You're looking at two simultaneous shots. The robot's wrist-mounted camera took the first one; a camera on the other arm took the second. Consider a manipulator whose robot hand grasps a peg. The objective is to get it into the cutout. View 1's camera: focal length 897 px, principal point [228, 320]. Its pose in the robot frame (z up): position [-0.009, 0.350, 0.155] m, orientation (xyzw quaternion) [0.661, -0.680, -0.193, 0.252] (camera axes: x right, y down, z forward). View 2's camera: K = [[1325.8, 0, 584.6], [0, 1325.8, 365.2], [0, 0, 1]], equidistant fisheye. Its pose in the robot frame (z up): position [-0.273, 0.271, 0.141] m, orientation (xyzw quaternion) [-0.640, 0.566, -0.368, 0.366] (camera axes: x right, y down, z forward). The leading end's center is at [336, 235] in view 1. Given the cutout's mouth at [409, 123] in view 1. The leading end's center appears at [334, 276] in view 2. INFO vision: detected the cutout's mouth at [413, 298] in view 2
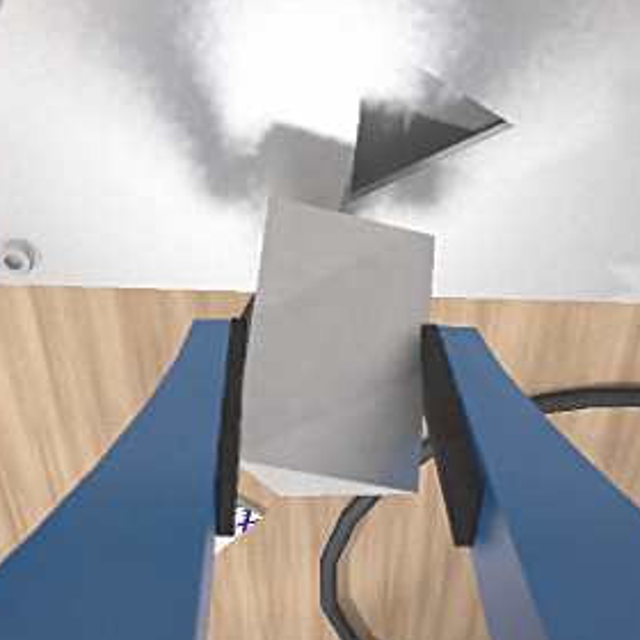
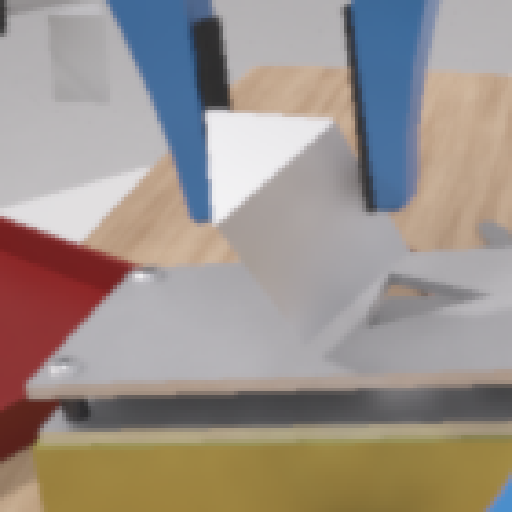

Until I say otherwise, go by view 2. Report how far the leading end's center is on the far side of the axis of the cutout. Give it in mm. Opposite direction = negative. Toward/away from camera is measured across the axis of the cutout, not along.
-9.0
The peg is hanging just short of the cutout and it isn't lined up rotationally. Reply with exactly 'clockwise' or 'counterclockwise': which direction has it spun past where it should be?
counterclockwise
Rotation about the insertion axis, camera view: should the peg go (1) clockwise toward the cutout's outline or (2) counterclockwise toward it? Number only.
1
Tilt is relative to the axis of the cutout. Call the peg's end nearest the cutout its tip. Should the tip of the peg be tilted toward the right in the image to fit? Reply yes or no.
no
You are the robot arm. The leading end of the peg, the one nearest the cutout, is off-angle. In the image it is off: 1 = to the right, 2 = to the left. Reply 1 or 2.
1
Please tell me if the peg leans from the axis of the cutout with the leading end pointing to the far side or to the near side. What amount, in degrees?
far side, 31 deg
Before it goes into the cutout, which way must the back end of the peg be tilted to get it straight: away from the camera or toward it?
The back end must be tilted 31° away from the camera.
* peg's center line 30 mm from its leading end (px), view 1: [313, 446]
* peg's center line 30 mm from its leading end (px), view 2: [264, 170]
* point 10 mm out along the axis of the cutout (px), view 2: [406, 246]
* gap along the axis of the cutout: 10.1 mm
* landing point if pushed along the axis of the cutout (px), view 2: [344, 330]
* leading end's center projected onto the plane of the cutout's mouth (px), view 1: [333, 200]
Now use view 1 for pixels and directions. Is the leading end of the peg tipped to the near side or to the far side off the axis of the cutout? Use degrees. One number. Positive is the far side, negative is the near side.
-32
